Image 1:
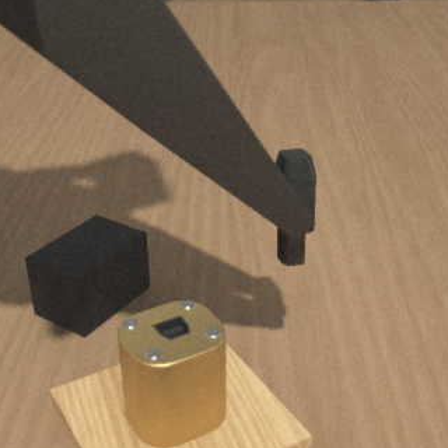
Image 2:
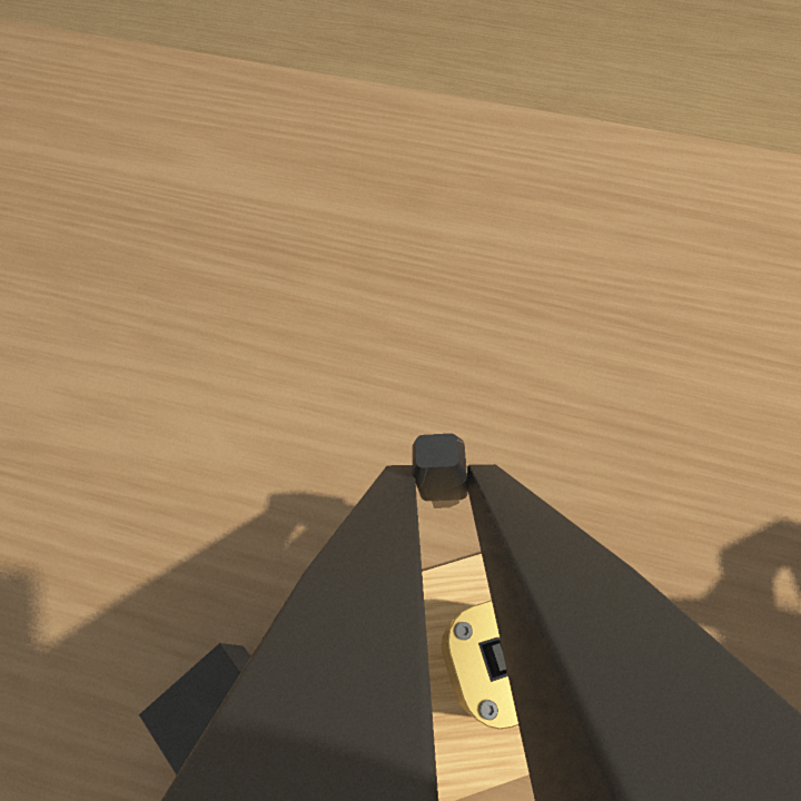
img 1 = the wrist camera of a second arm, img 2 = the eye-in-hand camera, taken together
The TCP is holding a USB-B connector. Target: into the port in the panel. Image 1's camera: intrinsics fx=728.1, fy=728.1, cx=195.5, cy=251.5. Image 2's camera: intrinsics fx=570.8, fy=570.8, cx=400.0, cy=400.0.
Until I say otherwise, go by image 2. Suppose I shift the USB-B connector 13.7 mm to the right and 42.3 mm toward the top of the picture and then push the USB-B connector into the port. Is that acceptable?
No. That move goes the wrong way. Tilt the USB-B connector's back end 7° to the right, pivoting on its tip. Twist it 16° anticlockwise, as seen from its back end. Move the USB-B connector 13.7 mm to the right and 42.3 mm toward the bottom of the picture. Then guide it straight in.

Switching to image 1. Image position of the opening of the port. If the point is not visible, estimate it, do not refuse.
(173,328)

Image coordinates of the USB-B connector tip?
(292,261)

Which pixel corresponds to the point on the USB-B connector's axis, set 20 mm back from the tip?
(293,203)

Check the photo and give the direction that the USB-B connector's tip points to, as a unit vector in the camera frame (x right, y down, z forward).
[0.03, 0.90, 0.42]

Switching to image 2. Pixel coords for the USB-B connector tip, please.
(446,494)

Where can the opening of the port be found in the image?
(500,657)

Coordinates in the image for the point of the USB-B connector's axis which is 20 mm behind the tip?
(441,472)

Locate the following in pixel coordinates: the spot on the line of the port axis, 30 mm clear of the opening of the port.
(520,655)

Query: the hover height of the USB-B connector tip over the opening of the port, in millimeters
9.2 mm

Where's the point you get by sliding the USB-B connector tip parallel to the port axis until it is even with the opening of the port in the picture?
(444,502)

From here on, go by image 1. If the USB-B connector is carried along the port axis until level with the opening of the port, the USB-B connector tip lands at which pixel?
(290,284)
